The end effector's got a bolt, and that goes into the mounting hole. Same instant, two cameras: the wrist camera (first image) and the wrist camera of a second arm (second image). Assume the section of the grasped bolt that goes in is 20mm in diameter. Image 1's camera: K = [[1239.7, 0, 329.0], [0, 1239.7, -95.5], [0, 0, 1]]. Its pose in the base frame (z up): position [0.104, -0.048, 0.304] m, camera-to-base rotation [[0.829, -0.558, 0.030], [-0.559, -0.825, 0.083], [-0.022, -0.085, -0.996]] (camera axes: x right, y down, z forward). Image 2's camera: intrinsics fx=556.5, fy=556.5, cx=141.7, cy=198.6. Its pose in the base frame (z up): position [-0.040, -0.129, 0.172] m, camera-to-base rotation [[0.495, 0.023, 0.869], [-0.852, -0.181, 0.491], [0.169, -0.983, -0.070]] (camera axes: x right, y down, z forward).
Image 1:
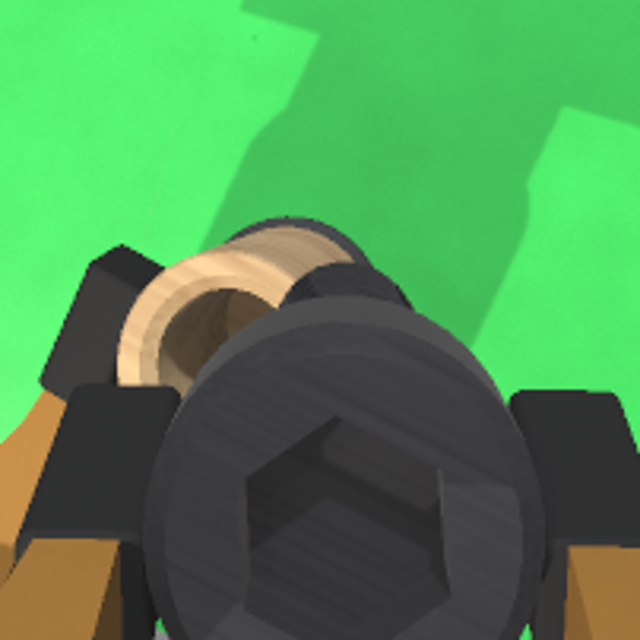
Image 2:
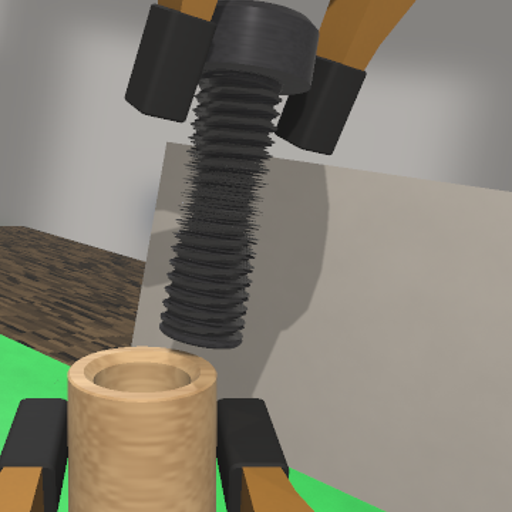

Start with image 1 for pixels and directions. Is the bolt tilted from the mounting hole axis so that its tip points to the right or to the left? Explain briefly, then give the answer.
Tip at (345, 334)
50 mm back along its center line: (344, 447)
If it were straight, that would be at (263, 421)
The difference has a component of 79.1 px to the right
At about 10.46 px/mm, that's 79.1 / 10.46 = 7.6 mm
Its rear end leans asin(7.6 / 50) = 9° that way, so its tip points to the left
So: Left
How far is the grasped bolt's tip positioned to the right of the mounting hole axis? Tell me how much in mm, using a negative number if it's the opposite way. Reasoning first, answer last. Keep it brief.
Tip at (345, 334), mounting hole at (224, 366)
Gap along the axis ≈ 3.3 mm
Pushed straight in, it lands at (348, 330)
Its miss has a component of 124.5 px to the right
Scale that way ≈ 7.16 px/mm
Offset = 124.5 / 7.16 = 17.4 mm
So: 17.4
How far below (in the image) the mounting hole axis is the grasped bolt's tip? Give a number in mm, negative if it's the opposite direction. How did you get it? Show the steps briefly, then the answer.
Tip at (345, 334), mounting hole at (224, 366)
Gap along the axis ≈ 3.3 mm
Pushed straight in, it lands at (348, 330)
Its miss has a component of 39.6 px toward the top of the picture
Scale that way ≈ 7.65 px/mm
Offset = 39.6 / 7.65 = 5.2 mm
So: -5.2
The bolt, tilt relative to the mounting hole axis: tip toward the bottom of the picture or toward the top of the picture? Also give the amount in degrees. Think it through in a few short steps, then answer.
Tip at (345, 334)
50 mm back along its center line: (344, 447)
If it were straight, that would be at (263, 421)
The difference has a component of 25.0 px toward the bottom of the picture
At about 11.26 px/mm, that's 25.0 / 11.26 = 2.2 mm
Its rear end leans asin(2.2 / 50) = 3° that way, so its tip points toward the top of the picture
So: 3° up
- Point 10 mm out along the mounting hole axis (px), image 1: (204, 381)
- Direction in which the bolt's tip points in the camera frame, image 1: [0.01, 0.13, 0.99]
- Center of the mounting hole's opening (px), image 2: (142, 369)
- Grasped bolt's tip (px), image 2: (199, 336)
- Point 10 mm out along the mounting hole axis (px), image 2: (142, 322)
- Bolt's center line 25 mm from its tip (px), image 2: (216, 229)
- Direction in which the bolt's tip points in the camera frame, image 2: [-0.16, 0.99, 0.02]
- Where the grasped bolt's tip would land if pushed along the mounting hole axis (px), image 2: (199, 350)
